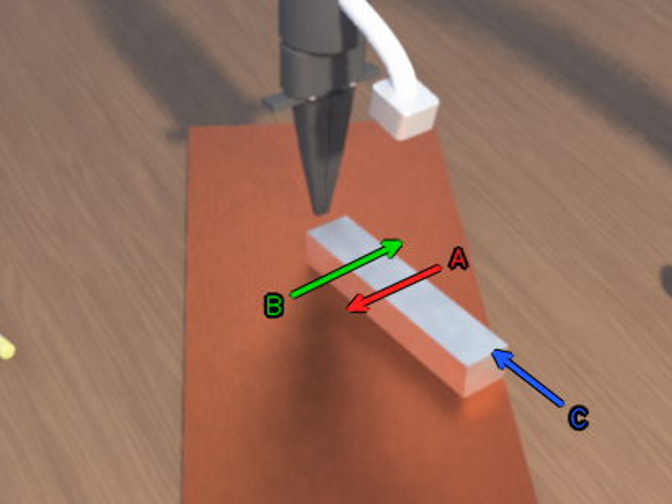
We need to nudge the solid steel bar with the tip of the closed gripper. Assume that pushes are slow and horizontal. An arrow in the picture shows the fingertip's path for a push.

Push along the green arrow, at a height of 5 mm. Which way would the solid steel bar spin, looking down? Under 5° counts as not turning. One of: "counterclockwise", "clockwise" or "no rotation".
clockwise
